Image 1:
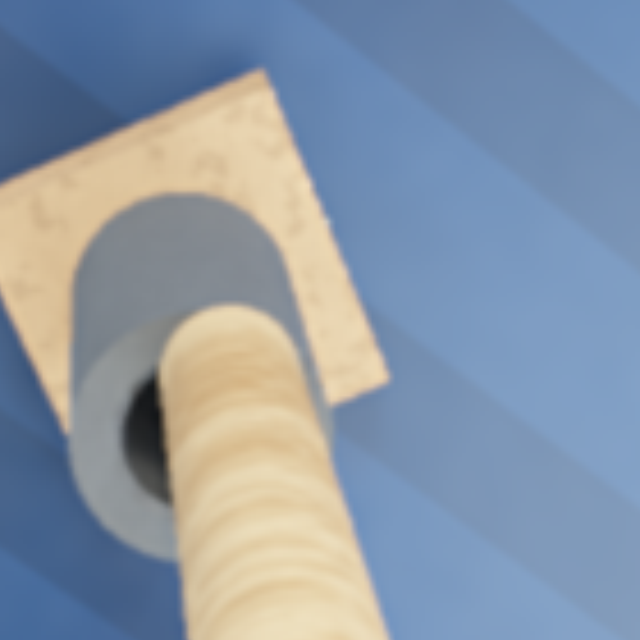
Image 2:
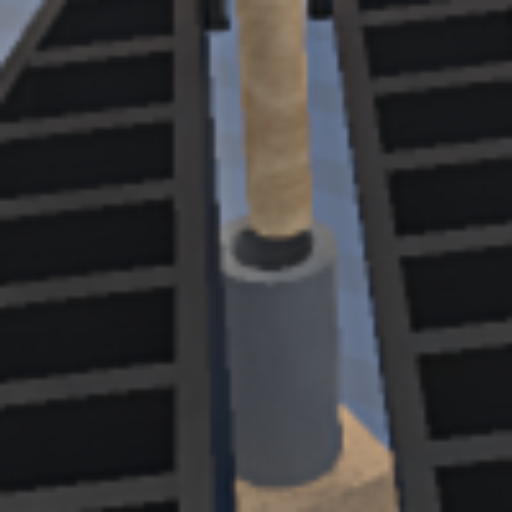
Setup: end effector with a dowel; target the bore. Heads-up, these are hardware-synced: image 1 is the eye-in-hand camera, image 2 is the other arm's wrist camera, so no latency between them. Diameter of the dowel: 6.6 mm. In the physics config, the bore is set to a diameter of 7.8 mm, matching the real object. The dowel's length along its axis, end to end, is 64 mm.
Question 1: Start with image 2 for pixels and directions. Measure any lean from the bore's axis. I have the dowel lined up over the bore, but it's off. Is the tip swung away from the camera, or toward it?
Toward the camera.

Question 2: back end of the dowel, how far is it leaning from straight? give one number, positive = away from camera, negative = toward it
+3°

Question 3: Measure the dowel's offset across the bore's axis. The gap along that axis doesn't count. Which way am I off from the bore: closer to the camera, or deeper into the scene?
Deeper into the scene.

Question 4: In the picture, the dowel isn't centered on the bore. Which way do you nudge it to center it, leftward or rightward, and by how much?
Leftward, 1 mm
